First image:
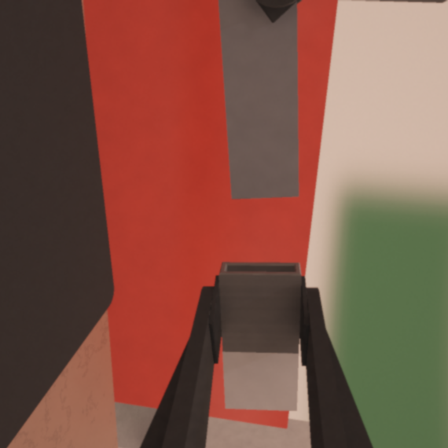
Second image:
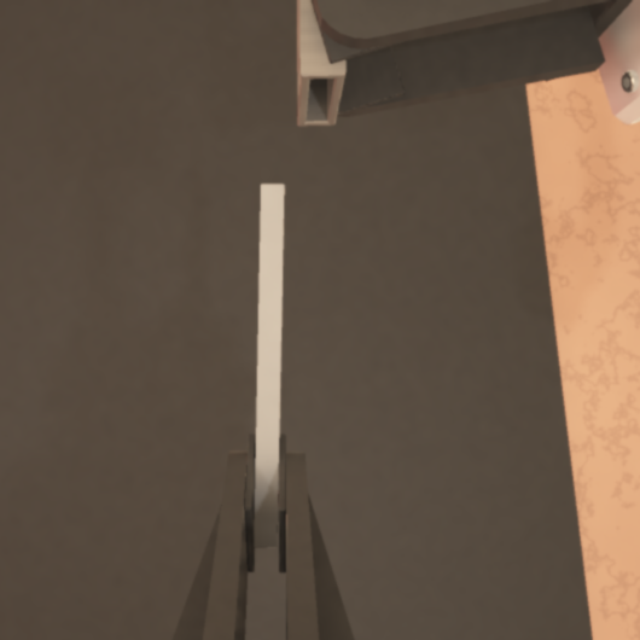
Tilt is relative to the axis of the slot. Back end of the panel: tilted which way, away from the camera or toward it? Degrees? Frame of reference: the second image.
Away from the camera, 2°
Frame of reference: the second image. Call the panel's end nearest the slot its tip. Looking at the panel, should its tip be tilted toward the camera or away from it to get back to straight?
away
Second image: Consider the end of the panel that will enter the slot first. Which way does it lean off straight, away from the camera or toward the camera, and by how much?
Toward the camera, 2°
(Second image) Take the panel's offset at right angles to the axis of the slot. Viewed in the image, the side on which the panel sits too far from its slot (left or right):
Left
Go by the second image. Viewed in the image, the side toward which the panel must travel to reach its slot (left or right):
Right
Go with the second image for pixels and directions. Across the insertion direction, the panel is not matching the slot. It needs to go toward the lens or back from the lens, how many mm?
Back from the lens, 1.7 mm.
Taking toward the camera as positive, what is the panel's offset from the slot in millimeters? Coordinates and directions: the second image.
1.7 mm
